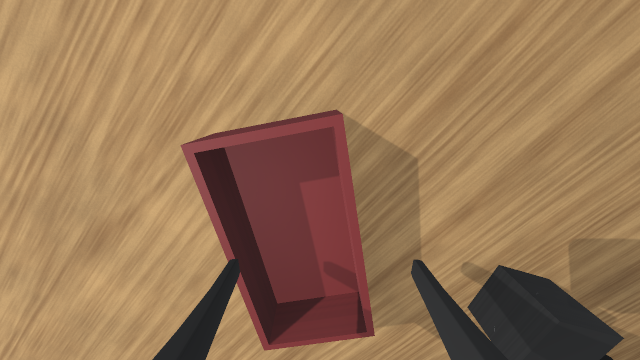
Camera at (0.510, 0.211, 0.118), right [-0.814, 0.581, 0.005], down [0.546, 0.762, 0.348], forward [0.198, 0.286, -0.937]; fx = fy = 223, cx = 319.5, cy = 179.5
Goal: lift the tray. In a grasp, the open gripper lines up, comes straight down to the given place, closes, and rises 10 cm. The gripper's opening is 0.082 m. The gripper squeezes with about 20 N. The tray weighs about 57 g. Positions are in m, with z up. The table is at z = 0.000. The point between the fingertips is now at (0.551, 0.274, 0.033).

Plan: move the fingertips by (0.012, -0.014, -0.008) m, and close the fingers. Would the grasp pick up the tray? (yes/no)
yes
